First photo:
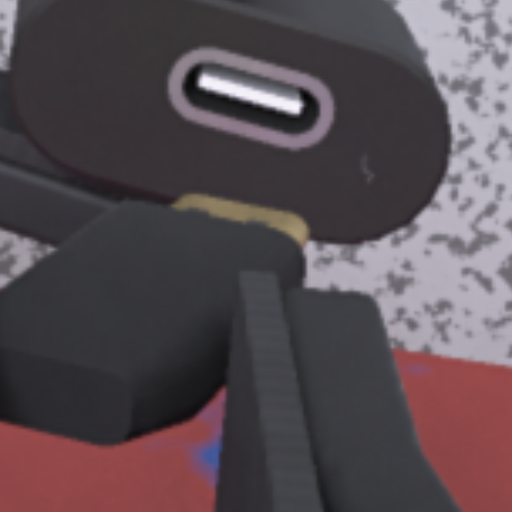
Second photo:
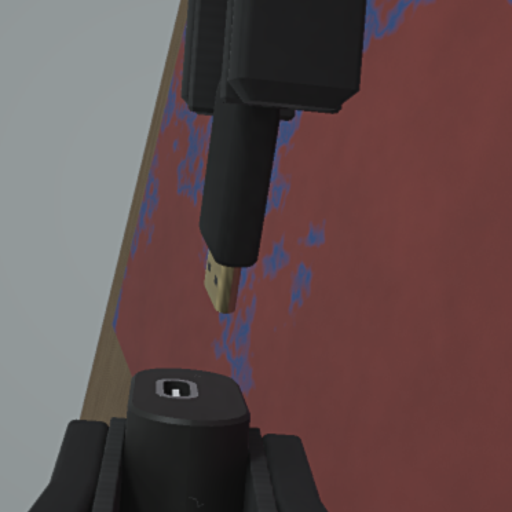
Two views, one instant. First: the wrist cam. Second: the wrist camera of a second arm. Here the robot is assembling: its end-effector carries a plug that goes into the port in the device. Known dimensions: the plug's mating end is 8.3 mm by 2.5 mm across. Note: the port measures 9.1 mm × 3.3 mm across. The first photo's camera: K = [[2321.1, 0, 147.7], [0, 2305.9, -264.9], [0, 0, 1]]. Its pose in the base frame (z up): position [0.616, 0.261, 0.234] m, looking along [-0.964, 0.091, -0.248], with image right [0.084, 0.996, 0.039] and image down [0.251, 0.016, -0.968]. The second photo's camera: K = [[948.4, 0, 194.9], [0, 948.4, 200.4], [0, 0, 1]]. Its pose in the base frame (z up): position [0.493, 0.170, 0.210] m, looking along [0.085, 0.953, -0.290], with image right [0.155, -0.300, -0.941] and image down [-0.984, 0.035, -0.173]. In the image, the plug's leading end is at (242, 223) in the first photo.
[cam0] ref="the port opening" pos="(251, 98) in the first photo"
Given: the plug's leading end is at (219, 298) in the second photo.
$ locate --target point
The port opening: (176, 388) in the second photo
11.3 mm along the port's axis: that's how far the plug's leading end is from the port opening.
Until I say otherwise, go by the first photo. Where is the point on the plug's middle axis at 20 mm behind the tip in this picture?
(124, 326)
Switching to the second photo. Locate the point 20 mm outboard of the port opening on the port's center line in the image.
(189, 224)
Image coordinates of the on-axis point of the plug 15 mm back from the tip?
(235, 183)
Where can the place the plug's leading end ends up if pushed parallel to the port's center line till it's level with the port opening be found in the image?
(211, 391)
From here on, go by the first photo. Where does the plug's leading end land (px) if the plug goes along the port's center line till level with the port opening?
(232, 160)
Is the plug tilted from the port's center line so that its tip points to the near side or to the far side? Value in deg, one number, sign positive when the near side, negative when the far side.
-8
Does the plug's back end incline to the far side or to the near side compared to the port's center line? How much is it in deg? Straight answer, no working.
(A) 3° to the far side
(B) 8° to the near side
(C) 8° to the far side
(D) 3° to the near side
B
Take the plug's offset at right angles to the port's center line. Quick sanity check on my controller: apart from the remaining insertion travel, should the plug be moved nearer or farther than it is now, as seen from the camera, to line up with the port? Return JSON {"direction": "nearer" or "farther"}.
{"direction": "nearer"}
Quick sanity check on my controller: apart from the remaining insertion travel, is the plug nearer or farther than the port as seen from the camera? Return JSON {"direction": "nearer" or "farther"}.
{"direction": "farther"}
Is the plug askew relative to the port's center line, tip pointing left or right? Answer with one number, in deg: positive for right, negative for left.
20
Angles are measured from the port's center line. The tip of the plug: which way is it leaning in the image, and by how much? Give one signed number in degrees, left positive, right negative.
-20°
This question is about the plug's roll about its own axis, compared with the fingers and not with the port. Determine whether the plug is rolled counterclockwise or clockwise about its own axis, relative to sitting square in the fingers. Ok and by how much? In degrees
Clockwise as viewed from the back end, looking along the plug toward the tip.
0°
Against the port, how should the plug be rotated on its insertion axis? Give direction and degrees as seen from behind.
Clockwise 12°
